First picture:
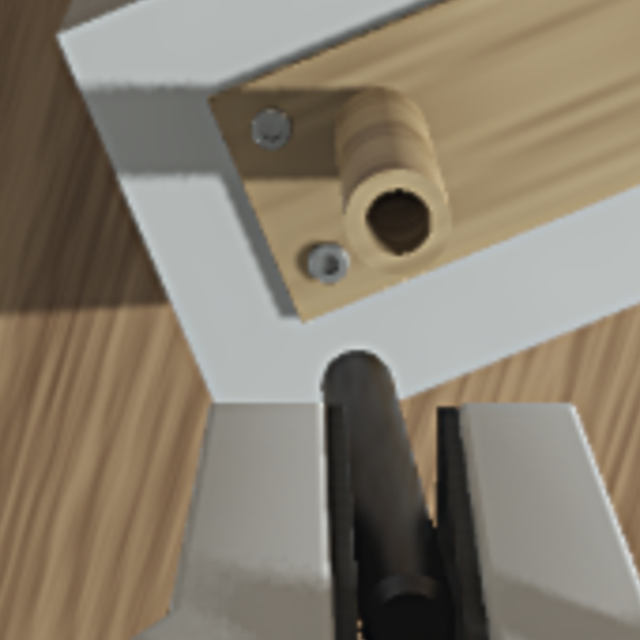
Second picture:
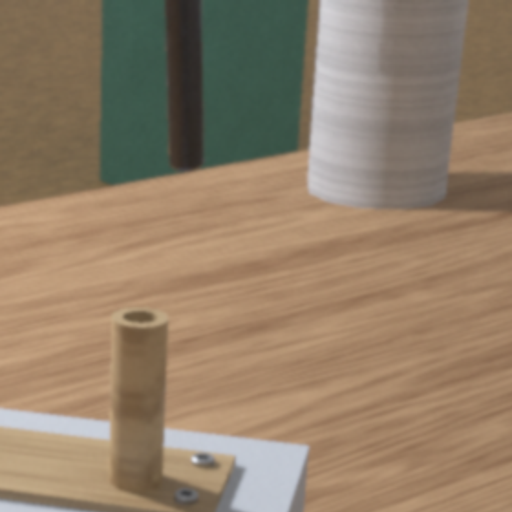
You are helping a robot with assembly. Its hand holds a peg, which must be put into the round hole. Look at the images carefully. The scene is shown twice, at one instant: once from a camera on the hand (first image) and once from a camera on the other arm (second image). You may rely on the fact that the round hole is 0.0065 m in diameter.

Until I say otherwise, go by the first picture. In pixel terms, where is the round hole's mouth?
(398, 222)

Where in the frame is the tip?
(356, 383)

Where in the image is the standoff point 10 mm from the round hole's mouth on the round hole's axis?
(404, 254)

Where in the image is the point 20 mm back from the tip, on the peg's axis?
(374, 465)

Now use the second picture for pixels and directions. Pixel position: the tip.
(186, 168)

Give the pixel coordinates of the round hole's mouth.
(140, 316)

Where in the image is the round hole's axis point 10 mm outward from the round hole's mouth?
(141, 264)

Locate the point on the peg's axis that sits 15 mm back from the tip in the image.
(184, 82)

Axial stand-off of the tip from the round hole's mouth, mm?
27.2 mm

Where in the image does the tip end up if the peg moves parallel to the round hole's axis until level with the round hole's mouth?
(180, 315)

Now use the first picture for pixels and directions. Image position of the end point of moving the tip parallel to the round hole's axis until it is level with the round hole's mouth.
(345, 278)

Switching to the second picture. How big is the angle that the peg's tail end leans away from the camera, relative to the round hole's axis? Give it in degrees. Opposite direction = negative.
-2

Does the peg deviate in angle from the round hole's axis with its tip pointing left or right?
right

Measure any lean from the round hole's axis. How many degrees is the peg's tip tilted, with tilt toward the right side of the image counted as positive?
3°

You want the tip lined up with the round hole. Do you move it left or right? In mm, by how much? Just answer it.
7.3 mm left

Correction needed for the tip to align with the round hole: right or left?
left

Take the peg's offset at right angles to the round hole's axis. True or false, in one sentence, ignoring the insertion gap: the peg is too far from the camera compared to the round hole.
True, it is too far from the camera.

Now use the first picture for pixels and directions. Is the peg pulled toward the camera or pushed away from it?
pushed

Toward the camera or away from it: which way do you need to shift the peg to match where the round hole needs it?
Toward
